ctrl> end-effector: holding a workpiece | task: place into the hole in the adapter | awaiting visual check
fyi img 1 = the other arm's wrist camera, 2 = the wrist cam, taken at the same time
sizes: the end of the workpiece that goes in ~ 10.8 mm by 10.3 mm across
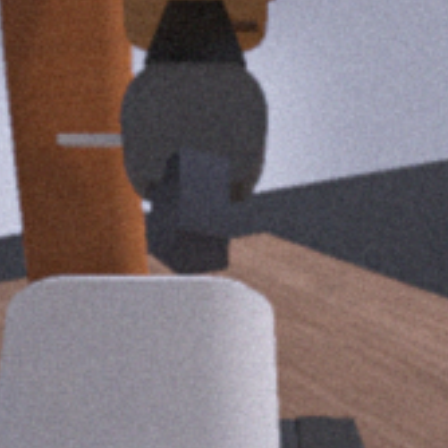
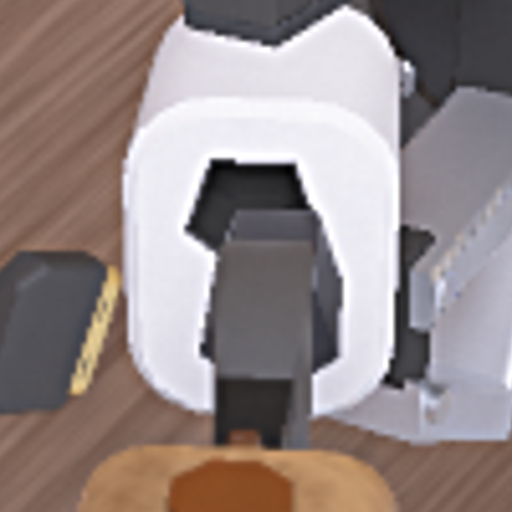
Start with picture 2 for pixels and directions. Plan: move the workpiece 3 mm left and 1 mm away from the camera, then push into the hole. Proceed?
Yes. It's already straight, so go ahead.
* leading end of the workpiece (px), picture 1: (193, 255)
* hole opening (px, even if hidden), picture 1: (187, 329)
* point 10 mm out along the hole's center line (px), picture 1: (187, 263)
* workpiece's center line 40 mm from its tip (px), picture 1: (195, 35)
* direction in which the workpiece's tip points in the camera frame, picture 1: [0.00, 0.82, -0.57]
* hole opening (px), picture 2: (252, 214)
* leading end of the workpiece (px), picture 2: (278, 257)
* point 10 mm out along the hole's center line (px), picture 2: (244, 267)
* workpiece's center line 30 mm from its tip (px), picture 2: (255, 455)
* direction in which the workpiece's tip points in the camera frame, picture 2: [0.04, -0.48, 0.88]
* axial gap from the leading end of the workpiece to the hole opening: 9 mm
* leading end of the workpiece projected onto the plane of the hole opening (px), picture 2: (283, 208)
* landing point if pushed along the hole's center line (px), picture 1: (192, 317)
